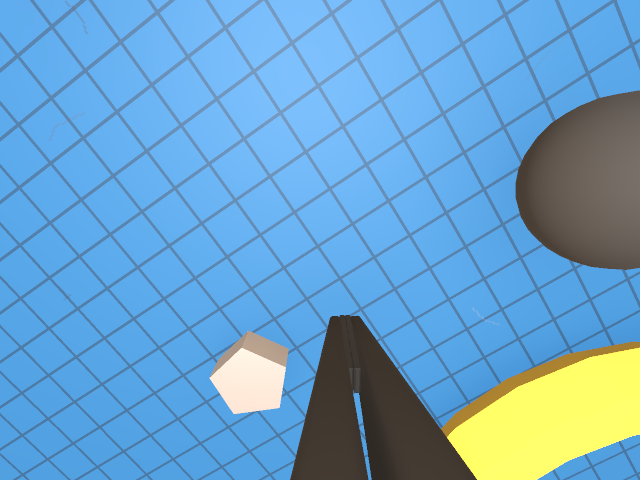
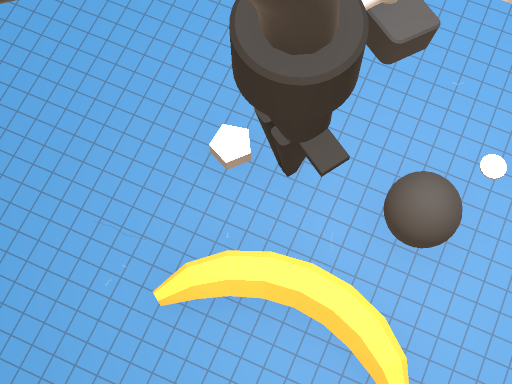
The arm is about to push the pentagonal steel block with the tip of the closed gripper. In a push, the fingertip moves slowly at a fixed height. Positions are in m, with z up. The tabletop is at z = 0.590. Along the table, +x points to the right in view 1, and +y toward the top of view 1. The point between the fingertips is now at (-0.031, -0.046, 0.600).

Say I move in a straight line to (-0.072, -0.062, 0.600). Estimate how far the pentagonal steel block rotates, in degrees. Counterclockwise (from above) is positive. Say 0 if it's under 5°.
27

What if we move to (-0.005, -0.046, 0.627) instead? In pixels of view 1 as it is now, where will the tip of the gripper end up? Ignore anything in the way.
(424, 362)

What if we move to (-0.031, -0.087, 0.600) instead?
(343, 405)

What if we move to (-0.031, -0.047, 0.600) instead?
(344, 325)
